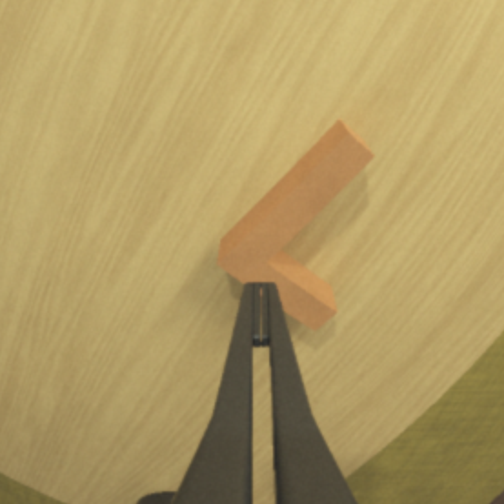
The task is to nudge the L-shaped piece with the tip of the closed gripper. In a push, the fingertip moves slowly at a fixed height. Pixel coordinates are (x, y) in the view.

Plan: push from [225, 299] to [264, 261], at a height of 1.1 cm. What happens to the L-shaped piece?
It slides along with almost no turn.
